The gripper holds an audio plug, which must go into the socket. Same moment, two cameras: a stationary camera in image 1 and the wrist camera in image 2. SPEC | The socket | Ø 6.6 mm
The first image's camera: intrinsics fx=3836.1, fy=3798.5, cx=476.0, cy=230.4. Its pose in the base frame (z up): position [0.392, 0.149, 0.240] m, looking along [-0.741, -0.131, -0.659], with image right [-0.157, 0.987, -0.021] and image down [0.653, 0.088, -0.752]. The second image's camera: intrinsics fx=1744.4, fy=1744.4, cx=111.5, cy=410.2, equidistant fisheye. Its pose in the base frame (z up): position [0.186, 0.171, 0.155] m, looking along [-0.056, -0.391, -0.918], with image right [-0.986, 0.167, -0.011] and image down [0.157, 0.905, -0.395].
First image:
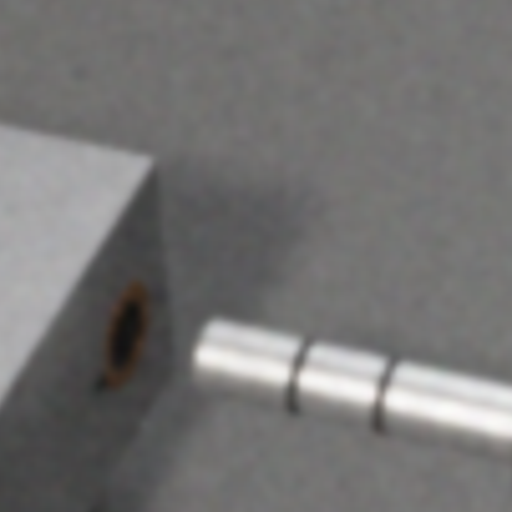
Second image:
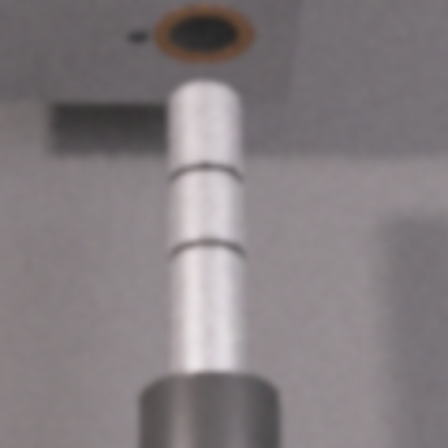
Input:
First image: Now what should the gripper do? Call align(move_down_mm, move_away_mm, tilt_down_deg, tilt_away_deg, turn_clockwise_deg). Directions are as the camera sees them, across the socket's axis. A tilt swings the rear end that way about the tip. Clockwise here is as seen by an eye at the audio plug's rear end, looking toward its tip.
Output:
align(-0.1, -0.1, 0, 0, 0)
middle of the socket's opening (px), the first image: [126, 335]
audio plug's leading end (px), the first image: [199, 353]
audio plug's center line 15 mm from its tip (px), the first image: [367, 391]
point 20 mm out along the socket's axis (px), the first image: [349, 386]
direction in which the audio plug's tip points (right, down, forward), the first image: [-0.94, -0.21, 0.26]
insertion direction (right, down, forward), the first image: [-0.94, -0.20, 0.26]
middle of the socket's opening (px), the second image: [203, 34]
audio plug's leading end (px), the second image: [204, 94]
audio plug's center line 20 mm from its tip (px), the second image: [208, 291]
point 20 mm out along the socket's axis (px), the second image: [206, 222]
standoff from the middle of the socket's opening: 6.6 mm
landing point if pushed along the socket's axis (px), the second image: [203, 35]
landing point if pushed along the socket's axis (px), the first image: [126, 336]
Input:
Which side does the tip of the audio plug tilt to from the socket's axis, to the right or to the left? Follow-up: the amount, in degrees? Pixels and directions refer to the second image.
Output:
0°
